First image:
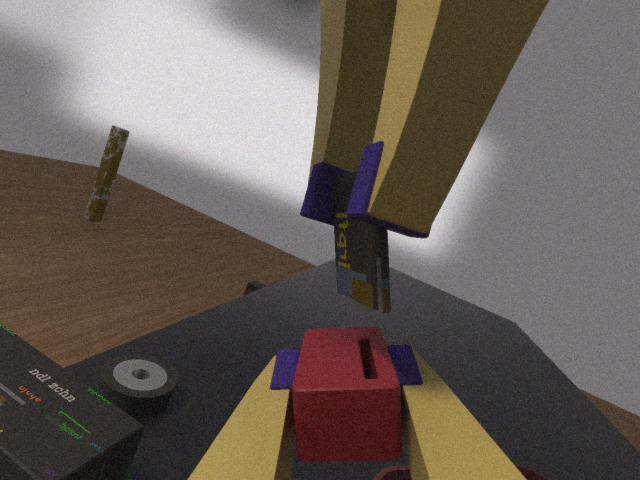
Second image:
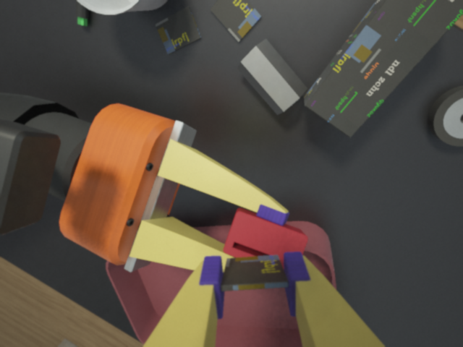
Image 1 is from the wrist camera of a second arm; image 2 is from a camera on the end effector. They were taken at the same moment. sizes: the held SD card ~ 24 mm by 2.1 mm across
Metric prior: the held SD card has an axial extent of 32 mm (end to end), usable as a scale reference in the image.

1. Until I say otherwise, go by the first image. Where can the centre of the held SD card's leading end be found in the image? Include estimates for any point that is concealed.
(361, 301)
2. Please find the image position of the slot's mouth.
(367, 355)
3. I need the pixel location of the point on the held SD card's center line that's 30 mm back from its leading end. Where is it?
(355, 180)
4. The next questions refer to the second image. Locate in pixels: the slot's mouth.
(255, 253)
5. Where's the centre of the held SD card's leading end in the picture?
(252, 258)
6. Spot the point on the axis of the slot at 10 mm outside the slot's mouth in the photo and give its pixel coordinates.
(256, 259)
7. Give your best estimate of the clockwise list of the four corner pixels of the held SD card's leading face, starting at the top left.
(226, 258), (277, 254), (278, 259), (227, 262)
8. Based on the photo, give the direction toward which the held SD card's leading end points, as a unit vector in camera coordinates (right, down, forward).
[0.05, 0.00, 1.00]
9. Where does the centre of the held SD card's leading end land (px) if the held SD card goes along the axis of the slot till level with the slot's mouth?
(251, 249)
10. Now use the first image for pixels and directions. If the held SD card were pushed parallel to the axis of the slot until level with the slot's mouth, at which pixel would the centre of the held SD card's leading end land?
(363, 359)
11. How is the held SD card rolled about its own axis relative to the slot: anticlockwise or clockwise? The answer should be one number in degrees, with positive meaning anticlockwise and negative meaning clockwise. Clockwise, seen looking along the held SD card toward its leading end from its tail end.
+24
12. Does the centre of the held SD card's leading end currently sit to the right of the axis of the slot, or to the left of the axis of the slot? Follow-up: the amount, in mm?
left, 0.9 mm
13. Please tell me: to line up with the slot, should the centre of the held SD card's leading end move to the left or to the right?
right
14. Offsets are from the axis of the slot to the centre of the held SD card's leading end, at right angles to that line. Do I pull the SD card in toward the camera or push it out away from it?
Push it out away from the camera, 2.5 mm.
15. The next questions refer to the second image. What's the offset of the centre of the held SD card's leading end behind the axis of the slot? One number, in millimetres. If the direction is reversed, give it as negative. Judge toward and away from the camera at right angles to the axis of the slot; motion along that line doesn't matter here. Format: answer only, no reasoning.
-1.9
